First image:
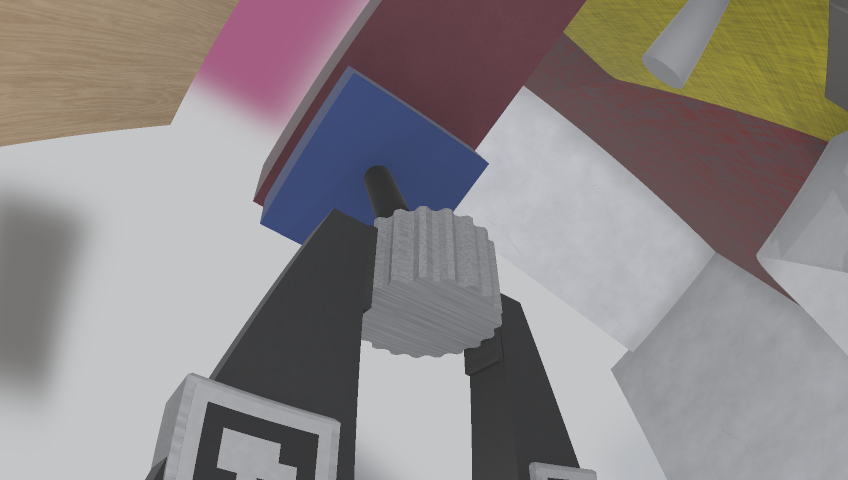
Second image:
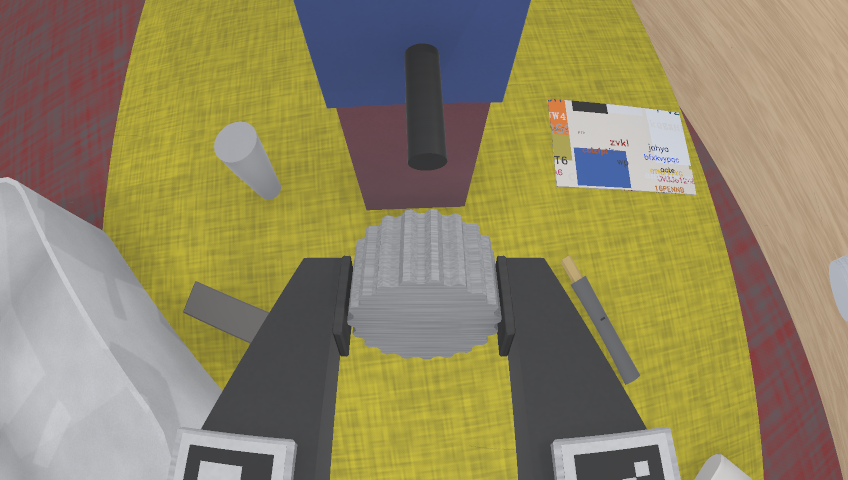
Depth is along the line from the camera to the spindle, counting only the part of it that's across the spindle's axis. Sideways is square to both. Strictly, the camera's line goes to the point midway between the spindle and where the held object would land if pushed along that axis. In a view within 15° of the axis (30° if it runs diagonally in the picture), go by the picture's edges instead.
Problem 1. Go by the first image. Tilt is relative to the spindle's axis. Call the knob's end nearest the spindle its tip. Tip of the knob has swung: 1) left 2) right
2
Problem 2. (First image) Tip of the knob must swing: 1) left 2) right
1
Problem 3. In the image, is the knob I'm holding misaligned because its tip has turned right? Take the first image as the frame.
Yes
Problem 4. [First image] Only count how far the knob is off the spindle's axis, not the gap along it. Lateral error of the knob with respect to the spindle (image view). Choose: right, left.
Right
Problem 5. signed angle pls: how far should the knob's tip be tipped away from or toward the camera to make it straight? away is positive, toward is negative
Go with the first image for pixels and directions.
+16°
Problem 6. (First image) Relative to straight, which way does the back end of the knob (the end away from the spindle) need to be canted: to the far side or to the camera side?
Camera side
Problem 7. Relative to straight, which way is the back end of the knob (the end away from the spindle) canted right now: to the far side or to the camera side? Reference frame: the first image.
Far side
